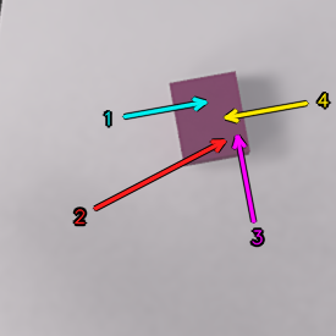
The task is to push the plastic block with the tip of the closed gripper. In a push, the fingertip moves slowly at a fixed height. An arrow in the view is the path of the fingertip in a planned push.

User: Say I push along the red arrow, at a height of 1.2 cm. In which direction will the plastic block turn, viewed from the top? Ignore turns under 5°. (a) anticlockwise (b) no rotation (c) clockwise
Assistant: a
